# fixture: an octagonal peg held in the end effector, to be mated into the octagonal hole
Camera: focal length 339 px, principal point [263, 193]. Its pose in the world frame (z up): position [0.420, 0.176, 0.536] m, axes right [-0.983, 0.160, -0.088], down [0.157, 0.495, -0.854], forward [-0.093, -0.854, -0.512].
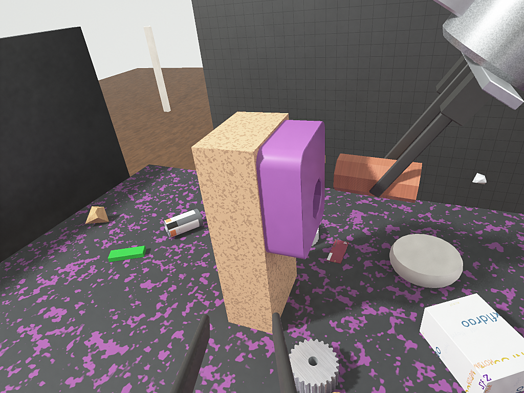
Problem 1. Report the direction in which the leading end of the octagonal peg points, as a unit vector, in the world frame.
[0.84, -0.54, 0.03]

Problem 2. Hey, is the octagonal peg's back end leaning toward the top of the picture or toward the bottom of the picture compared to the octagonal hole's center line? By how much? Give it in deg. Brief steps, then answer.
Leading end at [337, 172]
50 mm back along its center line: [393, 179]
If it were straight, that would be at [394, 177]
The difference has a component of 2.9 px toward the bottom of the picture
At about 1.12 px/mm, that's 2.9 / 1.12 = 2.6 mm
Its back end leans asin(2.6 / 50) = 3° that way, so its leading end points toward the top of the picture
Answer: down, 3°

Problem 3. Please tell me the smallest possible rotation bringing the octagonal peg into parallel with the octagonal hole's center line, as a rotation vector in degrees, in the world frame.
[1, 2, 3]

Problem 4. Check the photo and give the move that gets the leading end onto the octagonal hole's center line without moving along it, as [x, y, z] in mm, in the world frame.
[20.3, 35.4, -6.0]

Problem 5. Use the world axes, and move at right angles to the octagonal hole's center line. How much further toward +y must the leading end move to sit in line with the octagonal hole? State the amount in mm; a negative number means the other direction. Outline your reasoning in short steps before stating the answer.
Move toward the bottom of the picture ≈ 25.8 mm, along [0.25, 0.44, -0.86]
Move further from the camera ≈ -32.2 mm, along [-0.43, -0.75, -0.51]
y: 25.8 × 0.44 + -32.2 × -0.75 = 35.5 mm
Answer: 35.5

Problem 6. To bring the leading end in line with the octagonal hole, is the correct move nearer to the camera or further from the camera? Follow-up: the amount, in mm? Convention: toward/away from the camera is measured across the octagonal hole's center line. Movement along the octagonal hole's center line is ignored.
Unclear from this view: somewhere between 44.0 mm nearer and 25.0 mm nearer. I'd look again from closer, or from another side.

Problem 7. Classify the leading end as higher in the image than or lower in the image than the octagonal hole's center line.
higher

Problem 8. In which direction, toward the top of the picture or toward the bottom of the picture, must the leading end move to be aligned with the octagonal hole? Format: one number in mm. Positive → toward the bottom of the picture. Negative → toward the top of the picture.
25.8
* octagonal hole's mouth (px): [317, 198]
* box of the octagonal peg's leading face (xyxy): [333, 154, 341, 189]
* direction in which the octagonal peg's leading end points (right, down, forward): [-0.92, -0.16, 0.37]
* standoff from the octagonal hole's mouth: 9.9 mm
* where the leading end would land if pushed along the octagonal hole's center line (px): [327, 171]
